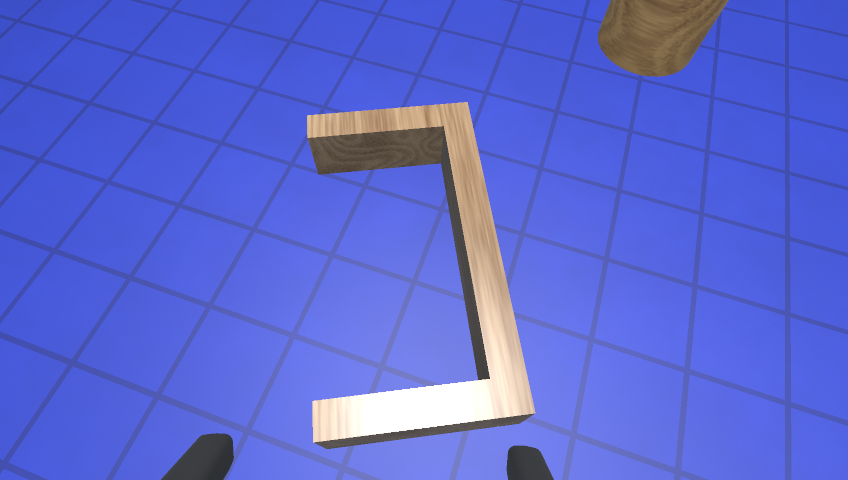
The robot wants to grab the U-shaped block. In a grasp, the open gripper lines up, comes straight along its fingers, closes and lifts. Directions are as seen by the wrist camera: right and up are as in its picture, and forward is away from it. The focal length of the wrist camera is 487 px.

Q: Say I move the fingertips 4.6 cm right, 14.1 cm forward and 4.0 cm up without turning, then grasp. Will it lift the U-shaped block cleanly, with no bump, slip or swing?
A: Yes
